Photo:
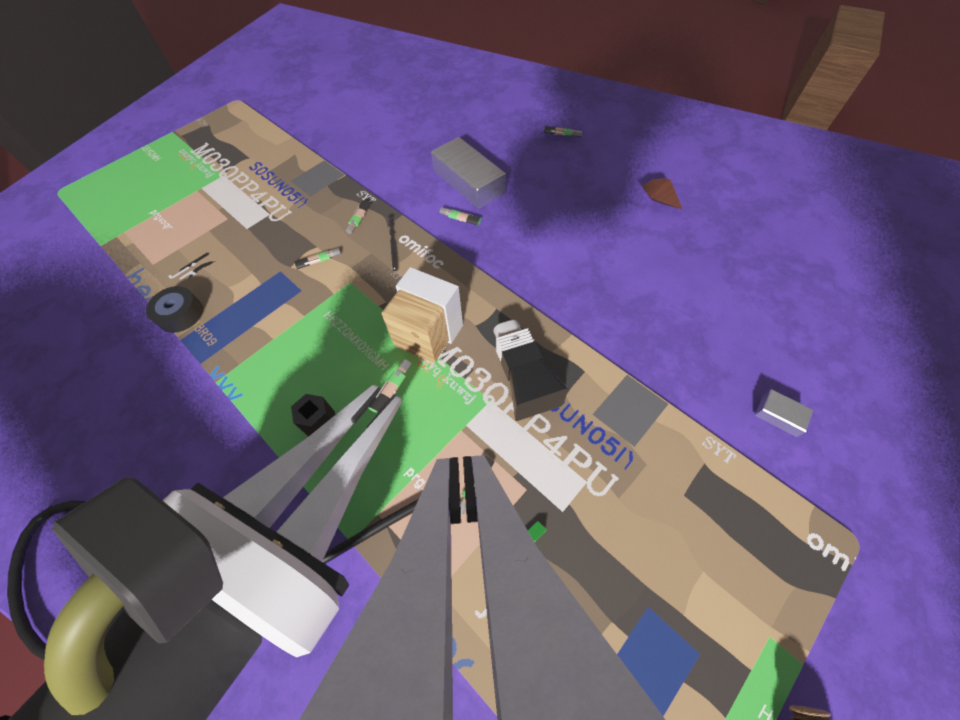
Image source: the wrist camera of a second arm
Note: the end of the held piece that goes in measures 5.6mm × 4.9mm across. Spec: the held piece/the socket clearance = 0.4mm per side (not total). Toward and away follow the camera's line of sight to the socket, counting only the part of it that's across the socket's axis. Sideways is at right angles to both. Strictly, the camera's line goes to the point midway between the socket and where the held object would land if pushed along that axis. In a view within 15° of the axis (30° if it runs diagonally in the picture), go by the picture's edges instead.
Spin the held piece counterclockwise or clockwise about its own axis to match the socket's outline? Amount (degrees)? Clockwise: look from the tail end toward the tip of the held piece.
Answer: Can't tell exactly from this view: probably between 43° clockwise and 9° counterclockwise. I'd look again from closer, or from another side.

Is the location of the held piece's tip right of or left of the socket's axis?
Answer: Right

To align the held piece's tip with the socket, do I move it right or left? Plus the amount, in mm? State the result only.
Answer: Left, 5.7 mm

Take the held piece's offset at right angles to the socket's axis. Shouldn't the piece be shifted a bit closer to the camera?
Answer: No

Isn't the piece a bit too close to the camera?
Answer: Yes

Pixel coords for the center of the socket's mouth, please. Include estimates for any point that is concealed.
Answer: (415, 334)

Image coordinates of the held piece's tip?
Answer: (407, 361)

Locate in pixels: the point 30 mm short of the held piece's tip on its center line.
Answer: (381, 401)

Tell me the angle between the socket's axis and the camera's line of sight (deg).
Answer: 67°

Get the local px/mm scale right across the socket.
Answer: 1.5

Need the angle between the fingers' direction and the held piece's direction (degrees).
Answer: 13°

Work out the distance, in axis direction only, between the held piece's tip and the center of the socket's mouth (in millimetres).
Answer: 19.8 mm
